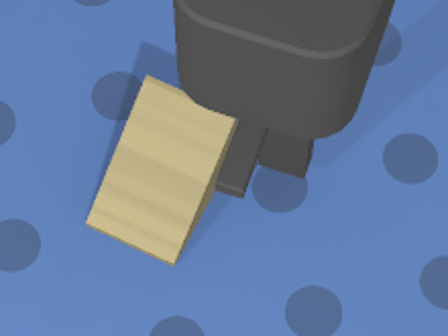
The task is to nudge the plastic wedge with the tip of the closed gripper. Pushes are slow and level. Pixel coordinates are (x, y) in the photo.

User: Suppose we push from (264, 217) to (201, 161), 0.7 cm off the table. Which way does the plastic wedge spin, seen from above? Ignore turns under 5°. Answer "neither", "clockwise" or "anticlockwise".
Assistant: anticlockwise
